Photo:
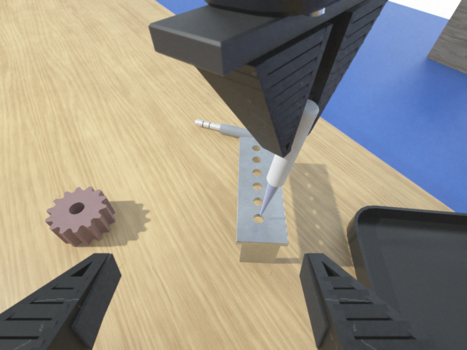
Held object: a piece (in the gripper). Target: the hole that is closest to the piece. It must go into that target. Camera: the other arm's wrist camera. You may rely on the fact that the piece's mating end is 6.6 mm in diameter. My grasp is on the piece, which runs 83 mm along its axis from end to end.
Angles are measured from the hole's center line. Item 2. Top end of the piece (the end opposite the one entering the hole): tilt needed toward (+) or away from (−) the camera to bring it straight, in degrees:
-2°

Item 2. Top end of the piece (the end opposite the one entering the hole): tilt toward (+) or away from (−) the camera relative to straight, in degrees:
2°

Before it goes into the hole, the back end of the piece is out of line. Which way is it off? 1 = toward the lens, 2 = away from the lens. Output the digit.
1

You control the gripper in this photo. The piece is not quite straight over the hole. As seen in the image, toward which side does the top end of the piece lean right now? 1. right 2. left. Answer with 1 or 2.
1
